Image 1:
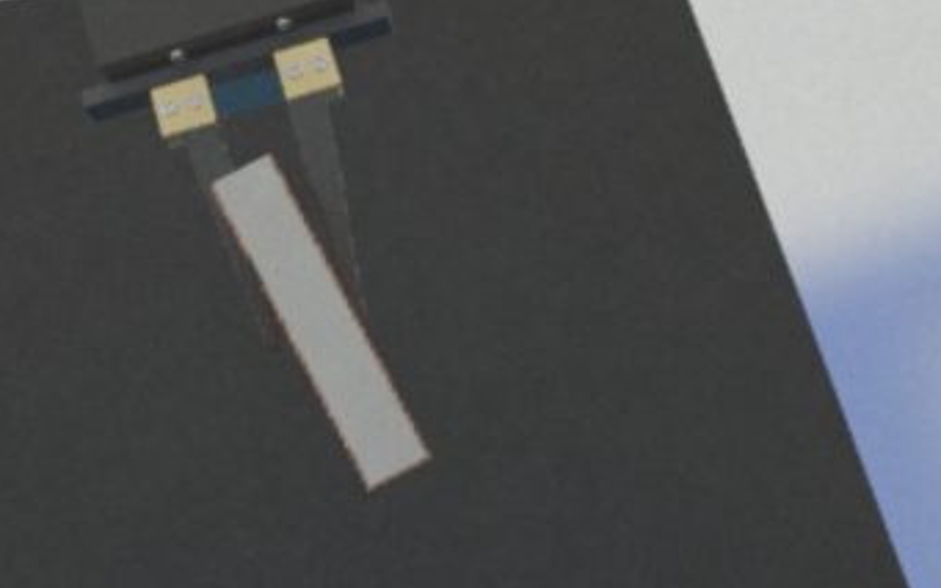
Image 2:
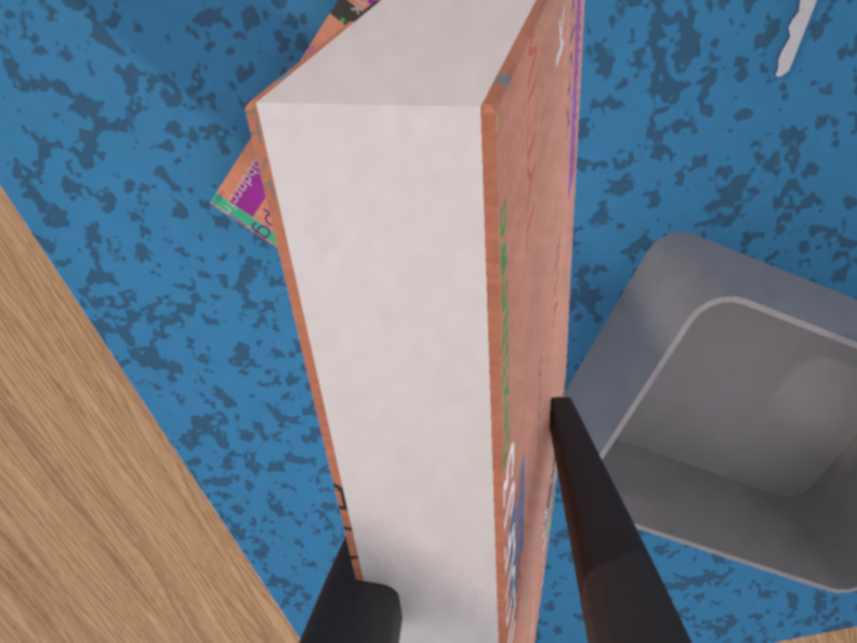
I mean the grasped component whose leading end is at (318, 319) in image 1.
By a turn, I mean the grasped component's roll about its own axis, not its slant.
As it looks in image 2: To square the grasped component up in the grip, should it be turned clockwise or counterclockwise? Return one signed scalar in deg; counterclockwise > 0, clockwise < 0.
11
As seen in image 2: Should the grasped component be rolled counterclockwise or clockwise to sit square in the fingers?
Counterclockwise
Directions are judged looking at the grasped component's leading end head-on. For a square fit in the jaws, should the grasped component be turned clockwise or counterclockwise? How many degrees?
Clockwise, 11°
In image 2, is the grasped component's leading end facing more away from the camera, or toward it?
Away
